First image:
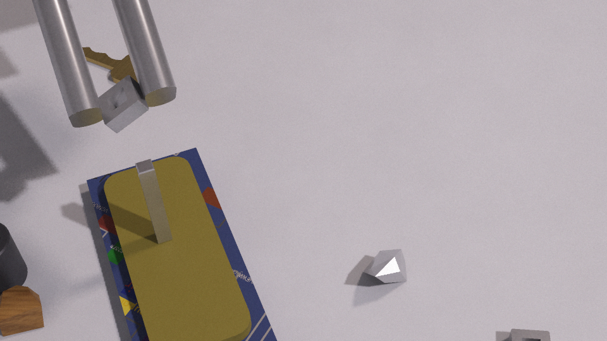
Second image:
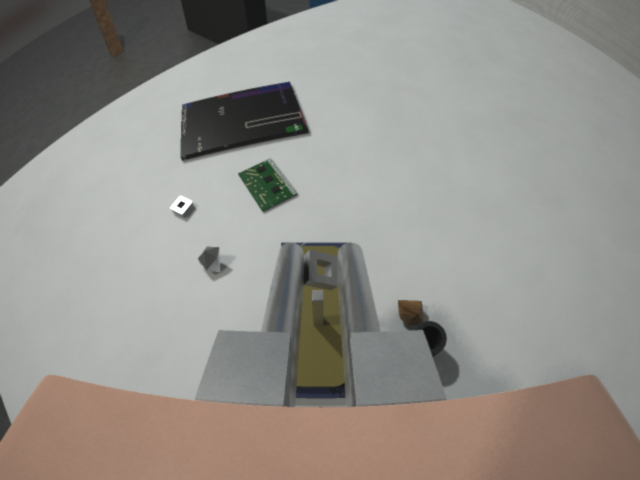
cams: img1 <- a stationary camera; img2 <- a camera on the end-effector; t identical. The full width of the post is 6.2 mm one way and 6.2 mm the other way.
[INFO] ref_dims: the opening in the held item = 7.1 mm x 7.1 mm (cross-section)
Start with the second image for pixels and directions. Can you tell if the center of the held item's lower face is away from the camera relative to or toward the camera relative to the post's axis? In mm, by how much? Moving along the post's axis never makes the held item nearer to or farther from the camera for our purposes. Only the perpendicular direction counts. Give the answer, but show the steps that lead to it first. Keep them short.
The second image: bottom at [317, 272], post at [317, 295]
The first image: bottom at [128, 108], post at [144, 165]
Let g be the gap along the axis, d the offset away from the second image's camera, and s the offset to the right in the second image
s ≈ 0.1 mm
In the second image it looks 10.3 mm out along the axis: 0.37 g + 0.93 d = 10.3
In the first image it looks 20.7 mm out along the axis: 0.68 g - 0.73 d - 0.06 s = 20.7
Solving: g = 29.7 mm, d = -0.7 mm
Final answer: toward, 0.7 mm
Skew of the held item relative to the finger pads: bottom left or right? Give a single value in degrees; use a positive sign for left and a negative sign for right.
+28
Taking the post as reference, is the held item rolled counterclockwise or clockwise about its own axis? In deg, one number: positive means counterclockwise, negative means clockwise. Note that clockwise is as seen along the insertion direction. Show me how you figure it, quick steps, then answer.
Across its bottom, its midline runs from [317, 288] to [317, 258]
Matched to the post, that would run from [317, 288] to [317, 258]
So it's rolled about 0°
Final answer: 0
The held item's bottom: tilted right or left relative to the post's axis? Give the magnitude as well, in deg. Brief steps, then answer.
Bottom at [317, 272]
10 mm back along its center line: [328, 264]
If it were straight, that would be at [317, 262]
The difference has a component of 10.8 px right
At about 2.33 px/mm, that's 10.8 / 2.33 = 4.6 mm
Its tail end leans asin(4.6 / 10) = 27° that way, so its bottom points left
Final answer: left, 27°
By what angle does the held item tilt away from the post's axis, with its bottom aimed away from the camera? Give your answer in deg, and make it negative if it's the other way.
+3
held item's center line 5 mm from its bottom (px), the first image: [119, 101]
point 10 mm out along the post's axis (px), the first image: [139, 147]
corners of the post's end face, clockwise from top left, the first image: [136, 163], [149, 159], [153, 168], [139, 172]
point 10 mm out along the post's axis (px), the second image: [317, 288]
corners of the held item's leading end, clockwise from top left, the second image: [303, 254], [331, 261], [331, 290], [302, 285]
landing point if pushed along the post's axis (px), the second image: [318, 296]
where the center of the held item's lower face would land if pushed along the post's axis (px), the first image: [143, 164]
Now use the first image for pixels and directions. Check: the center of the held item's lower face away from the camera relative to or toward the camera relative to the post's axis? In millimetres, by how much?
away, 0.7 mm
